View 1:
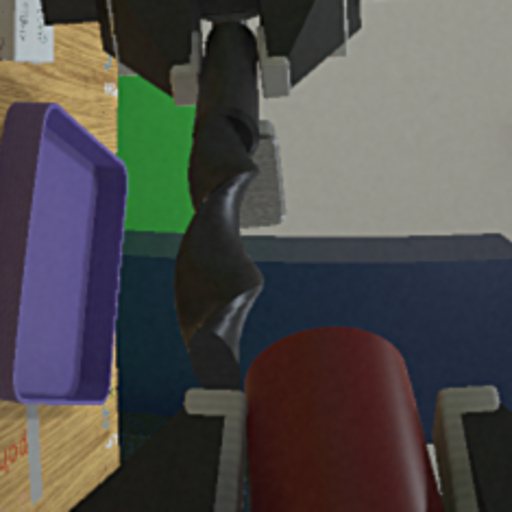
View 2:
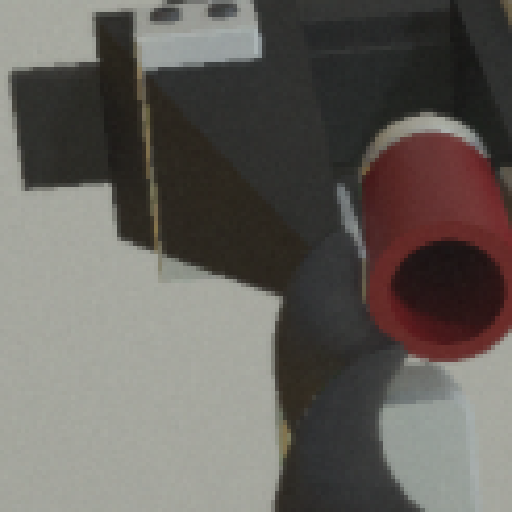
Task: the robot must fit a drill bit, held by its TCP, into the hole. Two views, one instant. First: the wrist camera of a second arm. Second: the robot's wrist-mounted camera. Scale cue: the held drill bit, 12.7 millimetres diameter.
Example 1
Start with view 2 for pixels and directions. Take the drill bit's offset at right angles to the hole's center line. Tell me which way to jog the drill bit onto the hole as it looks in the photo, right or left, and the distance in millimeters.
Right, 12.0 millimeters
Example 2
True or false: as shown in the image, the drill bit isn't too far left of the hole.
False
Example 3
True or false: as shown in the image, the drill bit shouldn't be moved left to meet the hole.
True
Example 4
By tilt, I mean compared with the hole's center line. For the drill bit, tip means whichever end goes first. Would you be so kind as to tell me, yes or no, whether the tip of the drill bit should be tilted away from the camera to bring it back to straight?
No
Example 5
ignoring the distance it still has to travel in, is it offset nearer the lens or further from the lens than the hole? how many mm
nearer the lens, 7.5 mm
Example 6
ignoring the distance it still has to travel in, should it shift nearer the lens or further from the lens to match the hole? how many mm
further from the lens, 7.5 mm
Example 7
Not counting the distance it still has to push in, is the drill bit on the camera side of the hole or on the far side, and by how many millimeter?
On the camera side, 7.5 mm.
